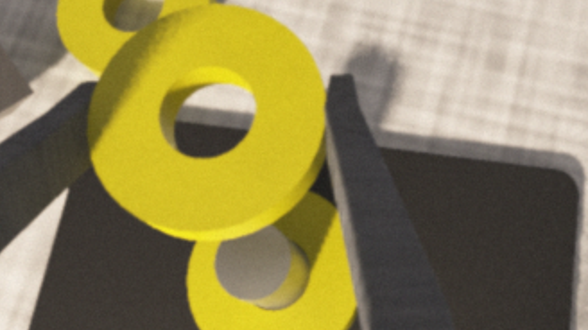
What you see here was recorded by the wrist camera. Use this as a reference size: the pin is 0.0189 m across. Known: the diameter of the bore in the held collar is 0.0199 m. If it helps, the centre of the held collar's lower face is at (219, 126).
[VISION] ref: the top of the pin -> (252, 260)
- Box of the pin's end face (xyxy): [214, 221, 290, 300]
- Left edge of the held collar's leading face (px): (107, 126)
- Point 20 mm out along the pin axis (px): (234, 250)
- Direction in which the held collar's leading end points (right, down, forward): [-0.01, 0.38, 0.93]
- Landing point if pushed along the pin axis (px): (251, 162)
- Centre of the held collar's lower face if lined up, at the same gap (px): (219, 241)
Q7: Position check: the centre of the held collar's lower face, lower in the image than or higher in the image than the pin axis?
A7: Higher
